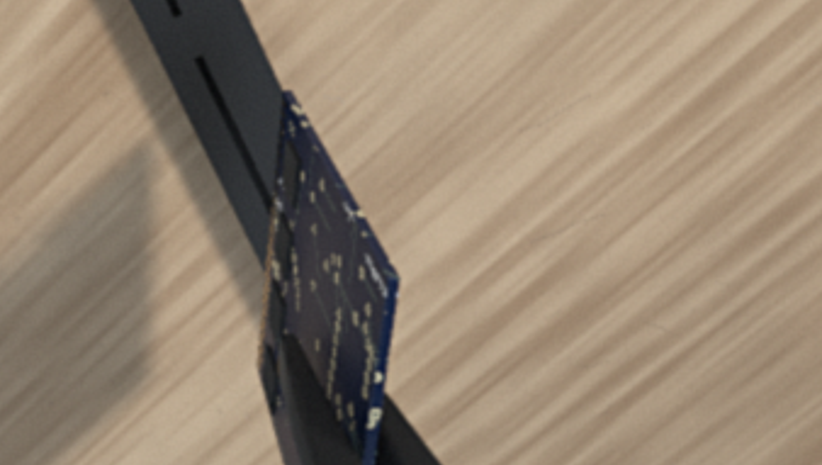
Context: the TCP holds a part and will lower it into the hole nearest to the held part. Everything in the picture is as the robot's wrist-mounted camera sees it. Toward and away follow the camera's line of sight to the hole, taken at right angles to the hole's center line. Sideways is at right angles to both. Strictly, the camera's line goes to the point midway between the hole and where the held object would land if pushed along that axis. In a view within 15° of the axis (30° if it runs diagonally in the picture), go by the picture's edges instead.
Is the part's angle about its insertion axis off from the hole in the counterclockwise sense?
No.
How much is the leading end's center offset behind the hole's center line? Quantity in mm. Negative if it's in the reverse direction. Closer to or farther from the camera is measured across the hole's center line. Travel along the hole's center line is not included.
2
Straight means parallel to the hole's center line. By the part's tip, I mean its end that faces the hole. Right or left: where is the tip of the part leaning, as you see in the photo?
right
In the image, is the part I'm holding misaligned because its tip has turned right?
Yes
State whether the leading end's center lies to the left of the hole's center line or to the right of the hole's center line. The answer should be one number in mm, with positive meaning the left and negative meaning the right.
3
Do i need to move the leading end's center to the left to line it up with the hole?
No
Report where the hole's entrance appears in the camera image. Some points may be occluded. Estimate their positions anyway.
(256, 178)
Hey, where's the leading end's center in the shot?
(273, 234)
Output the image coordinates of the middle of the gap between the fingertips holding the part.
(305, 347)
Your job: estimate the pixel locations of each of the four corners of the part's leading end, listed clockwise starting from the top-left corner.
(282, 94), (291, 94), (264, 361), (256, 361)
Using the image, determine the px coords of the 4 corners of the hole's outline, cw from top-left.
(195, 61), (203, 57), (313, 286), (305, 290)
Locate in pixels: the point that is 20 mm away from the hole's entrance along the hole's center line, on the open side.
(283, 222)
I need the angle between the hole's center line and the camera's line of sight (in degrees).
28.6
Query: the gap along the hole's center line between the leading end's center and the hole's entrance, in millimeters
19
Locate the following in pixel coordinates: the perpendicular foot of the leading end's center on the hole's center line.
(281, 218)
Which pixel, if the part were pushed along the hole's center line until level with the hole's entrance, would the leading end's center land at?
(248, 192)
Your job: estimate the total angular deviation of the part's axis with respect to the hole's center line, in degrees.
5.1
